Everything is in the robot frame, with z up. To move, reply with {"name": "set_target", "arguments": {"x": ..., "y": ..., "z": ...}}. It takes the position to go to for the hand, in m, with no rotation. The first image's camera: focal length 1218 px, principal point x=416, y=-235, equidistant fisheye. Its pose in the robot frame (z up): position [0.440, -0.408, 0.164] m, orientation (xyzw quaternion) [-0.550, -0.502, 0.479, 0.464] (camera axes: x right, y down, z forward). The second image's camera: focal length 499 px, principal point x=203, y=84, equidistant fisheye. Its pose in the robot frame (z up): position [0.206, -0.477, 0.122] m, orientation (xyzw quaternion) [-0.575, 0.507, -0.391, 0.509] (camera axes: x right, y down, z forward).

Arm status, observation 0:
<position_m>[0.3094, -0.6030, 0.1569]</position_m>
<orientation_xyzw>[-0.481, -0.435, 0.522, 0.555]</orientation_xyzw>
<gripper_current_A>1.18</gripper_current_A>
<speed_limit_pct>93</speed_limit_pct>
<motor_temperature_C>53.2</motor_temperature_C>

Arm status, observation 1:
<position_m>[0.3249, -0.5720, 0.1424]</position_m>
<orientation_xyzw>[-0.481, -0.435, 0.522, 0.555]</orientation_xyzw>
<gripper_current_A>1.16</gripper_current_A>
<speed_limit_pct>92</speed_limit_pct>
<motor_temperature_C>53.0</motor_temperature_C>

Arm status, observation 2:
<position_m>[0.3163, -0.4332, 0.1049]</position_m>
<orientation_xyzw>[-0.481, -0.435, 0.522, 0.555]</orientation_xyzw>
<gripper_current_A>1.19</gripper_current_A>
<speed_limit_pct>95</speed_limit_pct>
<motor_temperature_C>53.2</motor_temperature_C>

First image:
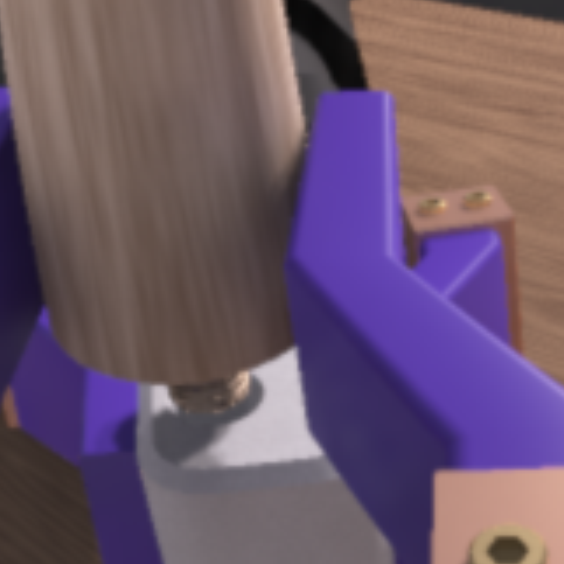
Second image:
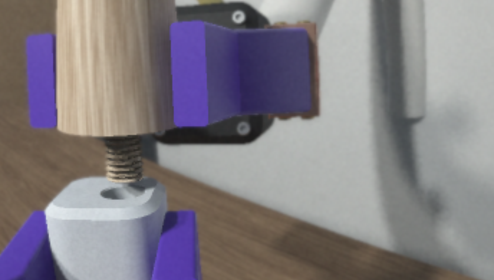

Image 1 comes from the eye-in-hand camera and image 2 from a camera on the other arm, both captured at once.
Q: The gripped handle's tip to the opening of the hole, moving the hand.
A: {"name": "set_target", "arguments": {"x": 0.3138, "y": -0.4331, "z": 0.1021}}

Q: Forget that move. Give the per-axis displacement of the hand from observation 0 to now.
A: [0.0069, 0.1698, -0.0520]

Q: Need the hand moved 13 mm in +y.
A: {"name": "set_target", "arguments": {"x": 0.3163, "y": -0.4202, "z": 0.1049}}
